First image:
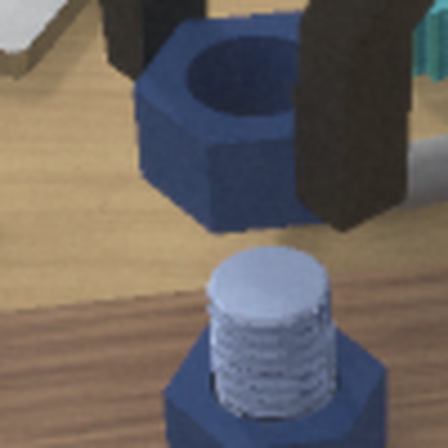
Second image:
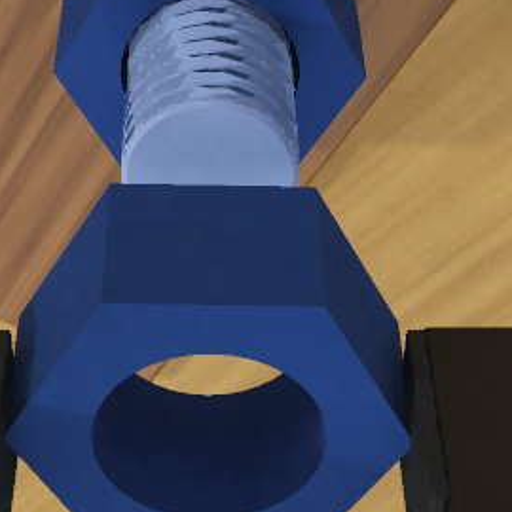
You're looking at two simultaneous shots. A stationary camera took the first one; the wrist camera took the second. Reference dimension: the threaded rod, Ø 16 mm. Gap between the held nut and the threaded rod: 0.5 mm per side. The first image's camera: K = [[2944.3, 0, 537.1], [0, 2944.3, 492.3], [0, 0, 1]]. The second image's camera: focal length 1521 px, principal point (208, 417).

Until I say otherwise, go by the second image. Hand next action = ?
It's lined up and straight, so guide it straight on.
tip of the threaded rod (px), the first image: (268, 281)
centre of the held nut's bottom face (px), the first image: (261, 166)
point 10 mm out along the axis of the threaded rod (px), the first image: (265, 219)
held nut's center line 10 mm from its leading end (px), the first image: (257, 100)
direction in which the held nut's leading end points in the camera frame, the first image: [-0.02, 0.73, 0.69]
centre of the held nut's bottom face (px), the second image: (209, 317)
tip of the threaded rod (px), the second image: (210, 178)
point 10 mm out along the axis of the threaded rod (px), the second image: (210, 250)
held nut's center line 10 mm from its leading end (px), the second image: (209, 406)
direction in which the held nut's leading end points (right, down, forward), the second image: [0.00, -0.70, 0.71]
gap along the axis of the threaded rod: 18.3 mm
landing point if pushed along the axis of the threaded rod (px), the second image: (209, 178)
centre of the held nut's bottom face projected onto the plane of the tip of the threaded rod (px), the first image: (268, 281)
